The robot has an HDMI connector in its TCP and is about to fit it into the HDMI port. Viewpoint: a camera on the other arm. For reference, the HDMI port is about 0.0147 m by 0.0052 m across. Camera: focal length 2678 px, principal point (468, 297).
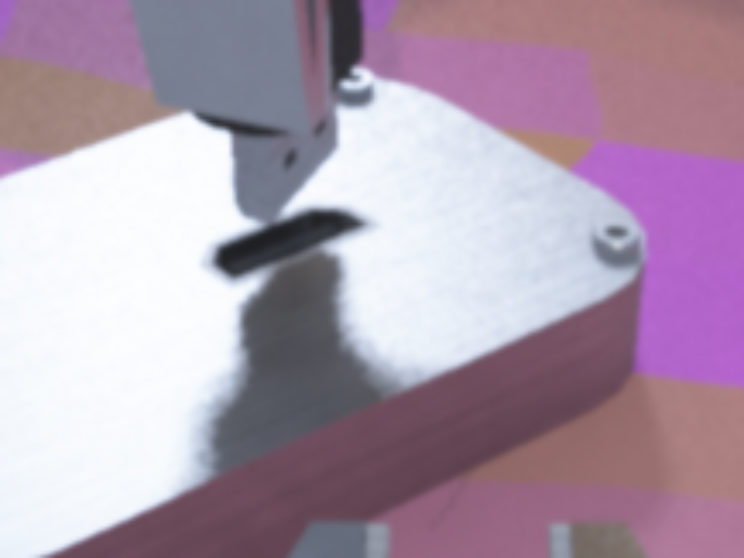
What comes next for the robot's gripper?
Tilt the HDMI connector's top 3 degrees right, pivoting on its leading end. Twist it 27 degrees clockwise, as seen from its top. Move the HDMI connector 1.0 mm toward the camera. Then slide it straight in.
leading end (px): (282, 183)
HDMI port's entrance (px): (283, 239)
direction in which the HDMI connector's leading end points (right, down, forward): [0.00, 0.85, 0.52]
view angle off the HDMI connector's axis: 61 degrees
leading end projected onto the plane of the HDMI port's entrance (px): (281, 233)
